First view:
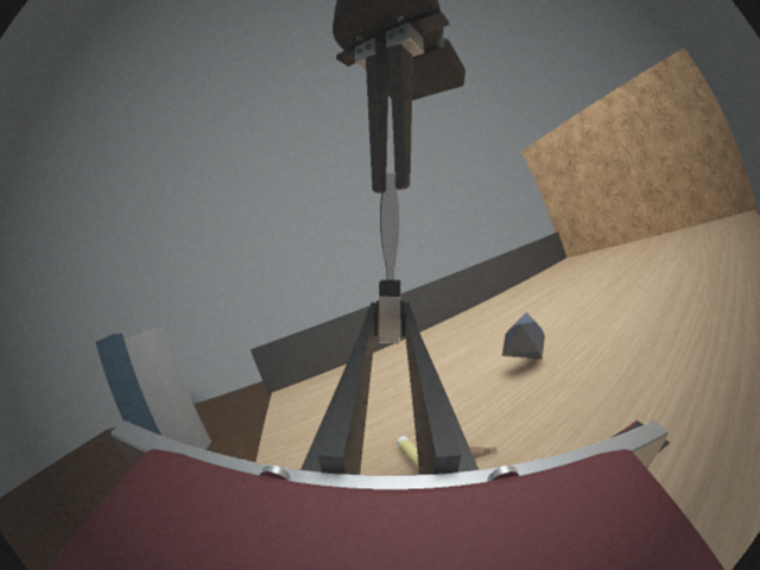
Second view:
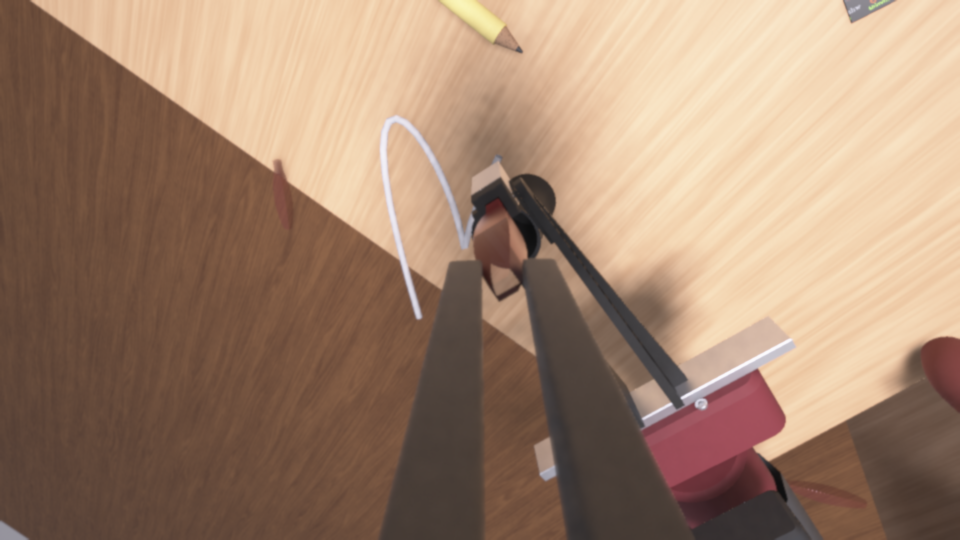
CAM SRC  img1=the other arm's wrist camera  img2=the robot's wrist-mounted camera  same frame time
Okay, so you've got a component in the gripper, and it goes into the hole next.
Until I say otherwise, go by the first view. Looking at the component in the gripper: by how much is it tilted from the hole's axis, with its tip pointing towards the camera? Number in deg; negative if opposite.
0

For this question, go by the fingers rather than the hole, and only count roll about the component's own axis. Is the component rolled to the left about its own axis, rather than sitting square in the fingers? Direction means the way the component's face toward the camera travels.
no

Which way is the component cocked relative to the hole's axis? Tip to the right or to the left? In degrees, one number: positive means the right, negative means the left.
0

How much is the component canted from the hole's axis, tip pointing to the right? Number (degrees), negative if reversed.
0
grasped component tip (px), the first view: (390, 279)
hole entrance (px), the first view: (390, 280)
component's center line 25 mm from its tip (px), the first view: (390, 234)
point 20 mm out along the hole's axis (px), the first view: (390, 244)
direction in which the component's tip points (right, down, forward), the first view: [0.00, 1.00, 0.08]
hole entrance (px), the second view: (496, 207)
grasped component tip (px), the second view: (496, 207)
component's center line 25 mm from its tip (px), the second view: (498, 234)
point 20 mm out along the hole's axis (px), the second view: (498, 227)
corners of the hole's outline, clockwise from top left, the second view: (484, 205), (498, 196), (507, 209), (493, 218)
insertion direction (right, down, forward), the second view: [0.00, -0.39, 0.92]
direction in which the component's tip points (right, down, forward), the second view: [0.00, -0.39, 0.92]
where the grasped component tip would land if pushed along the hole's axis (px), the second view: (495, 207)
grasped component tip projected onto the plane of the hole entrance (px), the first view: (390, 280)
